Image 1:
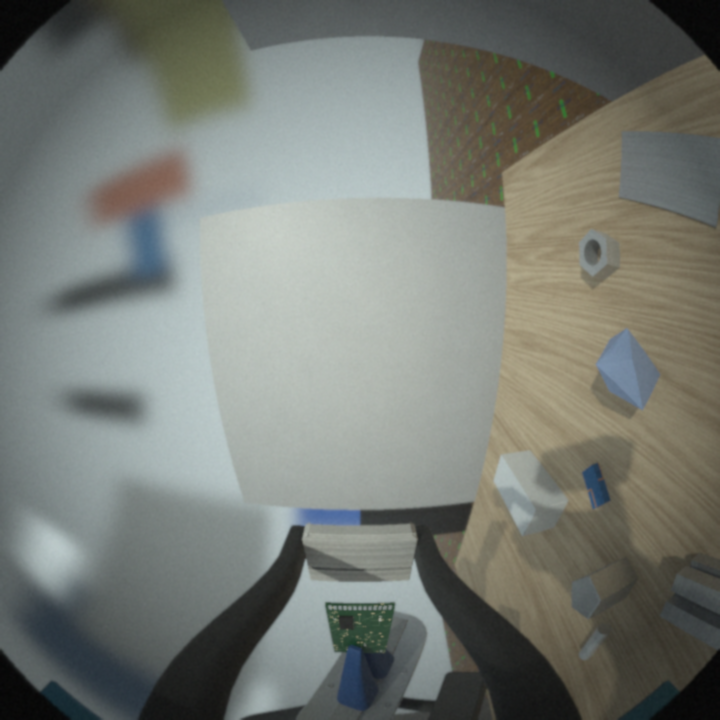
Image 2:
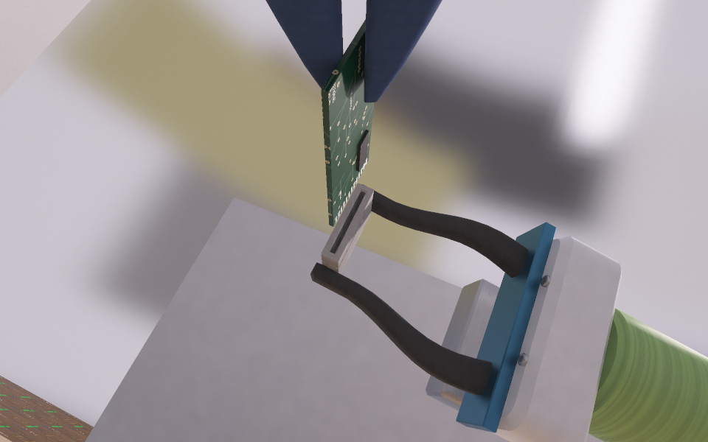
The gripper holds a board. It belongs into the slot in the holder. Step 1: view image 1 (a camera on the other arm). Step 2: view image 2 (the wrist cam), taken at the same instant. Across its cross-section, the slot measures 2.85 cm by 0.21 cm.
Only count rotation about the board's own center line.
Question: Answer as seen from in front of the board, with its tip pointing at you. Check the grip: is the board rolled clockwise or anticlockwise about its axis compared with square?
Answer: Anticlockwise

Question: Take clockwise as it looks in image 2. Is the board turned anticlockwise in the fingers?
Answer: No

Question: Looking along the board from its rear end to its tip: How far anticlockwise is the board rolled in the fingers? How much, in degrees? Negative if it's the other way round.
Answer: -25

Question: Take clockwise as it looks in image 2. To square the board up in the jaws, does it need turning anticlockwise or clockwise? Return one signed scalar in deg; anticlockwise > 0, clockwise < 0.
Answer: 25
